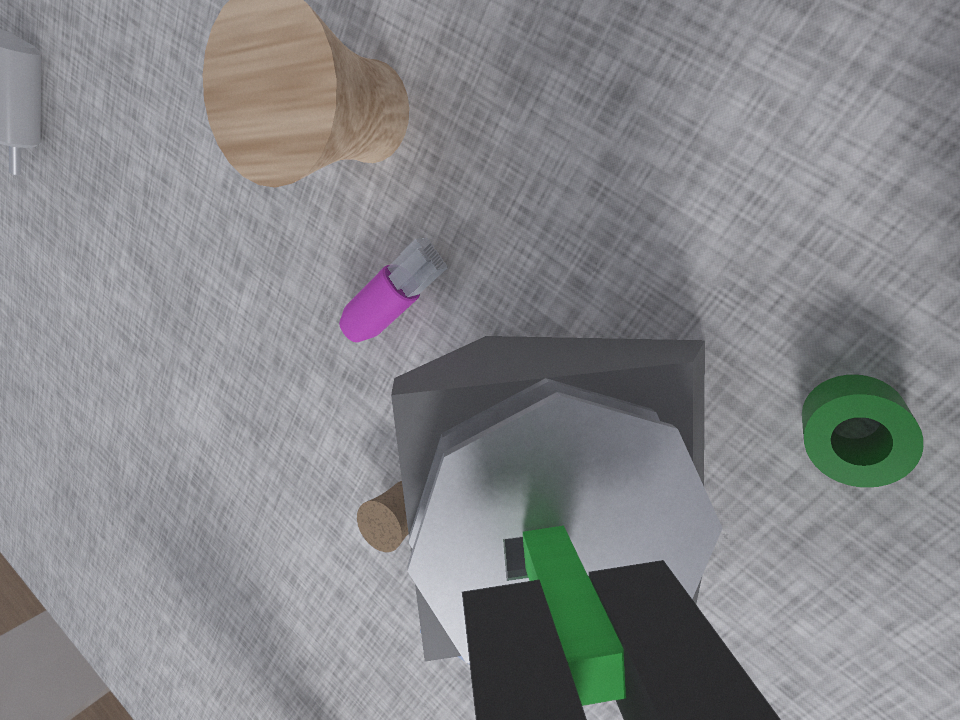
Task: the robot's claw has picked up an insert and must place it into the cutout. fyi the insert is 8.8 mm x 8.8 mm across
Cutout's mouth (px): (528, 556)
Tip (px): (544, 546)
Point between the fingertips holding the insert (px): (564, 606)
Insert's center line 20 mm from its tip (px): (568, 609)
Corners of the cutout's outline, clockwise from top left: (504, 540), (548, 534), (550, 573), (508, 579)
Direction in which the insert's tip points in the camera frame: [-0.10, -0.21, 0.97]
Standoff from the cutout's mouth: 0.1 mm
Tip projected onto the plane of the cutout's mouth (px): (544, 546)

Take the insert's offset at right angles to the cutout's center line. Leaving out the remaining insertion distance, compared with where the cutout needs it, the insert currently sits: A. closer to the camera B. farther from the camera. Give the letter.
A

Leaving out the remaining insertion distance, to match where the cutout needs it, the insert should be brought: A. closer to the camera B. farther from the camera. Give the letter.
B

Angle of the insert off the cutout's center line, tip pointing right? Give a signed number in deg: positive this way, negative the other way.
0

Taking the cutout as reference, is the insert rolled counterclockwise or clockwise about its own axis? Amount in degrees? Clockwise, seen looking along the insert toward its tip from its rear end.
1° counterclockwise

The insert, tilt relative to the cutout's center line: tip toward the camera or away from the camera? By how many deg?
0°

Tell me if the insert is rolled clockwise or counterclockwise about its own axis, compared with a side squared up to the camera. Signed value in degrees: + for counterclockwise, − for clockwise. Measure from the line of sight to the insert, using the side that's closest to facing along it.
-15
